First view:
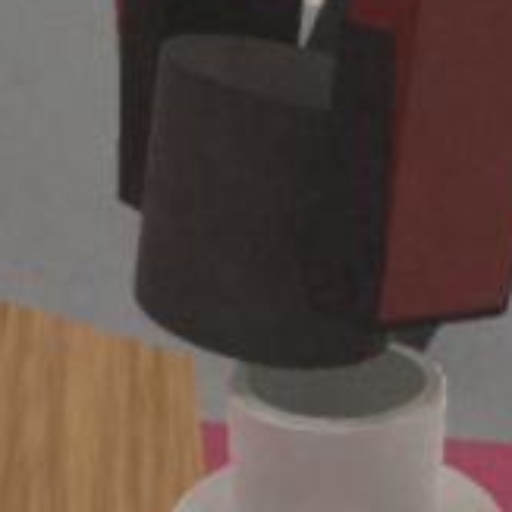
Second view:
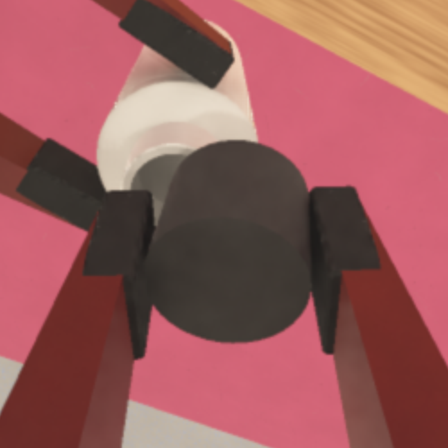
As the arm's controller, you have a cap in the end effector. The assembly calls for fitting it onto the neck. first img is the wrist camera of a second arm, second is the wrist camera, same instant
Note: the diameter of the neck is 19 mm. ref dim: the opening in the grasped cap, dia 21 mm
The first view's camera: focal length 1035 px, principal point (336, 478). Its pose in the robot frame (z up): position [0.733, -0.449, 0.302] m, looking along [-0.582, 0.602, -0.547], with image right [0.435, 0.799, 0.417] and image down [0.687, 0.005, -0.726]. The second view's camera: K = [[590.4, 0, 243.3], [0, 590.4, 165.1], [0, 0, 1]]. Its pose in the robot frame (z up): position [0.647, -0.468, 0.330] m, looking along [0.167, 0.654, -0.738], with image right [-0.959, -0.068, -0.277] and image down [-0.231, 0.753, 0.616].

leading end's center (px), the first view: (264, 309)
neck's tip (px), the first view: (336, 377)
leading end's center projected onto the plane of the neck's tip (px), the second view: (238, 193)
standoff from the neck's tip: 3 mm

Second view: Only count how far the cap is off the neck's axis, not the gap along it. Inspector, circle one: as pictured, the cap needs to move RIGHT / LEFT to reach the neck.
Left
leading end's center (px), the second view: (239, 199)
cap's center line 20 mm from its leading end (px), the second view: (227, 279)

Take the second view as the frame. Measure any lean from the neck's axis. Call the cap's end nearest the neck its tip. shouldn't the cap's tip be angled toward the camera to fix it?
no

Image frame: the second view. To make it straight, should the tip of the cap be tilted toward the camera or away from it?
The tip should be tilted 10° away from the camera.
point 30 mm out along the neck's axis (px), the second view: (161, 295)
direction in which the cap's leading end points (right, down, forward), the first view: [-0.21, 0.83, 0.51]
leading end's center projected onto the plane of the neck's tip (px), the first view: (265, 335)

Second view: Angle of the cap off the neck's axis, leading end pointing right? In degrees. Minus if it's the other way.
7

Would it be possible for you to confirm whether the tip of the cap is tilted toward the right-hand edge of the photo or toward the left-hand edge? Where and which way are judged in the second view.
It is tilted toward the right-hand edge.
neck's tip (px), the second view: (174, 194)
